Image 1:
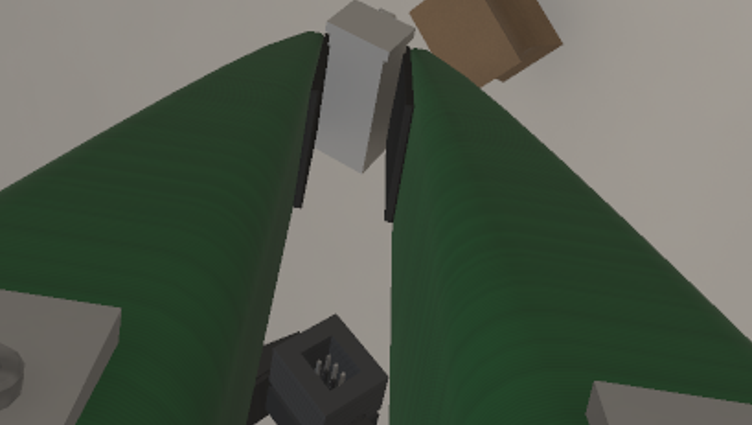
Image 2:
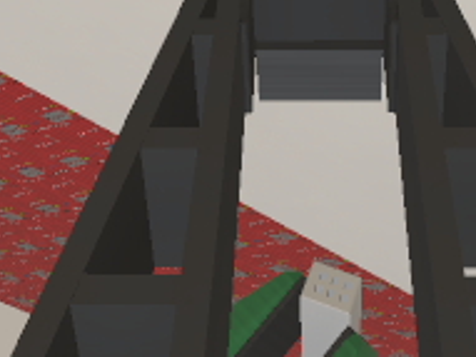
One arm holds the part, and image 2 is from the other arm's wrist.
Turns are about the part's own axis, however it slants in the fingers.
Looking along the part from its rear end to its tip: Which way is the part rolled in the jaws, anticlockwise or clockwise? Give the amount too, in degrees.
27.6° clockwise

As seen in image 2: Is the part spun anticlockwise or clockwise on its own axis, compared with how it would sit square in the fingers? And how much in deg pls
27.6° anticlockwise

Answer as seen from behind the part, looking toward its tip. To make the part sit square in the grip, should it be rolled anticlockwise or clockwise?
anticlockwise

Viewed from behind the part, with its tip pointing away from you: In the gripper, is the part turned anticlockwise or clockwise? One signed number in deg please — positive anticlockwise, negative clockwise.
-27.6
